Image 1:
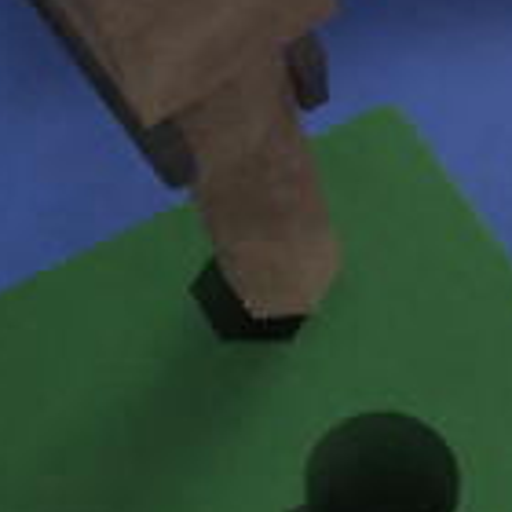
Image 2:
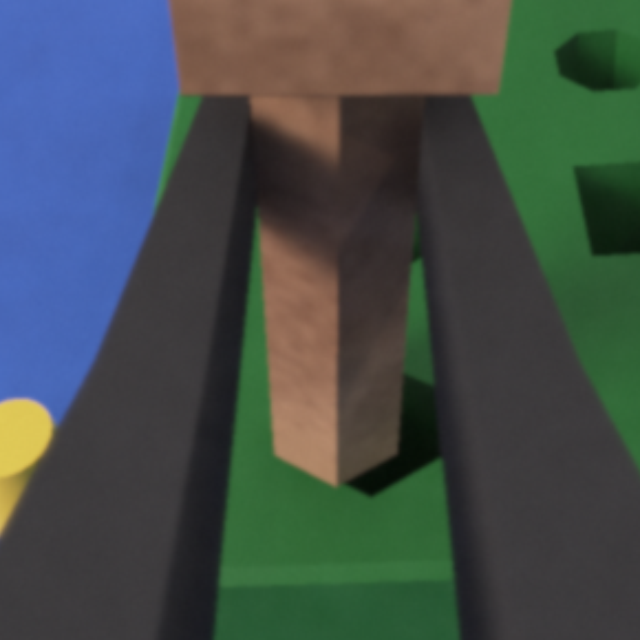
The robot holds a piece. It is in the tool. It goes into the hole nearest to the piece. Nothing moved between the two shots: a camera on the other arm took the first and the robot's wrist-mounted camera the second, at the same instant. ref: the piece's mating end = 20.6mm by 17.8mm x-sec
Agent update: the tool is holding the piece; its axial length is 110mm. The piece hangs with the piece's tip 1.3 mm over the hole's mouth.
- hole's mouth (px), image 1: (257, 287)
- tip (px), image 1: (282, 269)
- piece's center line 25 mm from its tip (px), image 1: (257, 197)
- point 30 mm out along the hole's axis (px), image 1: (245, 195)
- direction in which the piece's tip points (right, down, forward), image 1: [0.13, 0.43, 0.89]
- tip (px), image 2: (335, 423)
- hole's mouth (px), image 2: (371, 424)
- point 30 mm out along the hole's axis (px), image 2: (350, 295)
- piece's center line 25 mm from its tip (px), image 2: (335, 320)
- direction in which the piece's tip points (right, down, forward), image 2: [0.00, 0.74, 0.68]
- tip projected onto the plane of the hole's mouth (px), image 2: (336, 427)
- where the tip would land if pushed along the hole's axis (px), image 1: (282, 273)
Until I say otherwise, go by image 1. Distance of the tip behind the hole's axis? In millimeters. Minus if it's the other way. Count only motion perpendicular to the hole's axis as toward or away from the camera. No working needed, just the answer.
+2.4
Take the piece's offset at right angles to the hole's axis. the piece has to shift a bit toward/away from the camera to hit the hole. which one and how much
toward, 2.4 mm
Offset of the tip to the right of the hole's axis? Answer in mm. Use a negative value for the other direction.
+4.7
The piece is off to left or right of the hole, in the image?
Right
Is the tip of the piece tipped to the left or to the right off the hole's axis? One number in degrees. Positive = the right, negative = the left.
+6.5
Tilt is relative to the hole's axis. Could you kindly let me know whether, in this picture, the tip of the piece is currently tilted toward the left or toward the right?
The tip is tilted toward the right.
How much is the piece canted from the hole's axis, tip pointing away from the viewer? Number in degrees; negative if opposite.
+1.3
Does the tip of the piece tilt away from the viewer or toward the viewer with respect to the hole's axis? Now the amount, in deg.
1.3° away
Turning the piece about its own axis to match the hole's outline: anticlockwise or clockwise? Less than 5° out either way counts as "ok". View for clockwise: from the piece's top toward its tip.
ok
